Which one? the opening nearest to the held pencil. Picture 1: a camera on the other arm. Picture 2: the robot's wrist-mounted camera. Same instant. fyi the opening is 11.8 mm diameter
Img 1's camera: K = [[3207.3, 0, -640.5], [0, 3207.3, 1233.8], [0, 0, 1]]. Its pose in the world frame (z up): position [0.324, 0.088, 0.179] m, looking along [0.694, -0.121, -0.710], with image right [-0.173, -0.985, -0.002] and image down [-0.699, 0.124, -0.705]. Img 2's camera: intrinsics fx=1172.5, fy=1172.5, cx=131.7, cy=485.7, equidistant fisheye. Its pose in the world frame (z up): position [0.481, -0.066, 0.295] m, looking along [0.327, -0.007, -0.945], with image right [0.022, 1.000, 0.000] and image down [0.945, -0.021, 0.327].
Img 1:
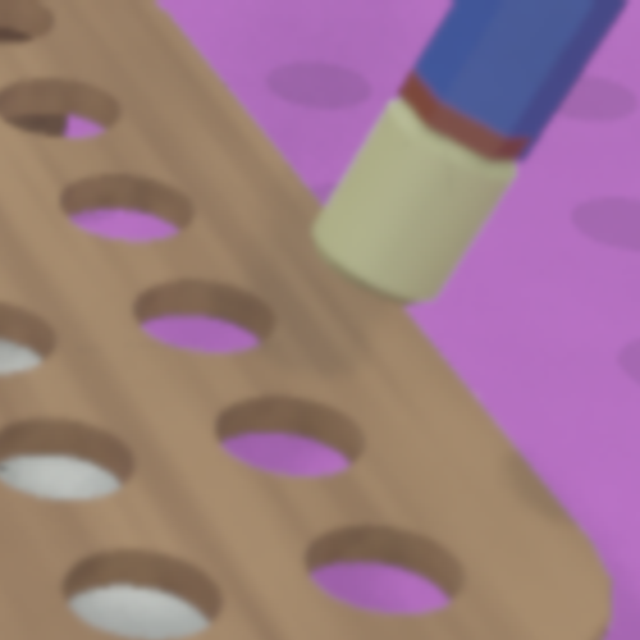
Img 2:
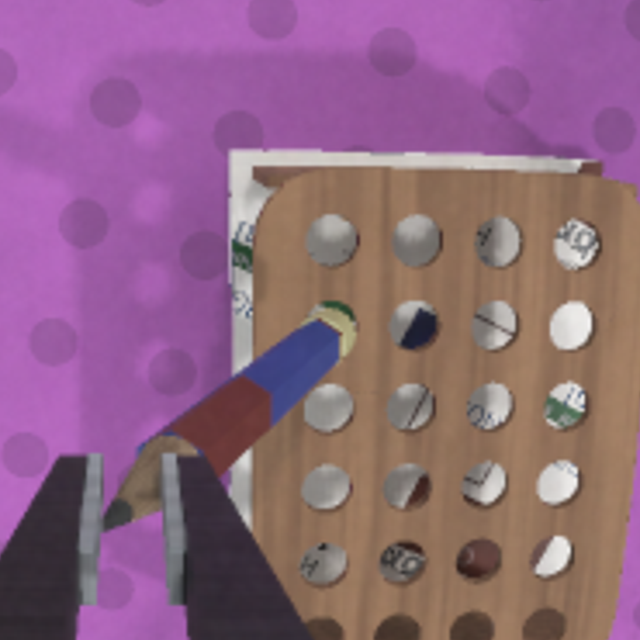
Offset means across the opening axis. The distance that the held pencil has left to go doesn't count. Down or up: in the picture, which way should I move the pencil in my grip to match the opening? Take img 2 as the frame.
down
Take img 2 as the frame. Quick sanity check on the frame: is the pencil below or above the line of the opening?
Above
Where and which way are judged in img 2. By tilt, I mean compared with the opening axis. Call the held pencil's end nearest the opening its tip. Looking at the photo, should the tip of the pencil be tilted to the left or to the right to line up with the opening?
To the left.
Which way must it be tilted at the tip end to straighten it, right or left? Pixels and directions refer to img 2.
left
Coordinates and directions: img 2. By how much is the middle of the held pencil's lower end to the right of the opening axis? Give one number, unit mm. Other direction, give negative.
-2.5
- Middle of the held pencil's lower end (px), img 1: (367, 273)
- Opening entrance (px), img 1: (289, 434)
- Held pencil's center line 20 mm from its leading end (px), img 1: (523, 28)
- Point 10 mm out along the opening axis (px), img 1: (316, 320)
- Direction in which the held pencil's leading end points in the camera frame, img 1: [-0.36, 0.69, 0.62]
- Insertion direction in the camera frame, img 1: [0.00, 0.70, 0.71]
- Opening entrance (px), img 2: (331, 326)
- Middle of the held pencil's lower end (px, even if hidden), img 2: (331, 333)
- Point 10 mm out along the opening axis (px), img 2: (339, 336)
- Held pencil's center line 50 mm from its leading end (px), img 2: (268, 386)
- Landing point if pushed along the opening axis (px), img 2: (320, 319)
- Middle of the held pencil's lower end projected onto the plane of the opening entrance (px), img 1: (326, 442)
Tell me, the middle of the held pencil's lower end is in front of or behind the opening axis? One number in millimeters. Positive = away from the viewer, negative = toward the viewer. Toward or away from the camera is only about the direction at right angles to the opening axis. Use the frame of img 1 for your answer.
-0.2
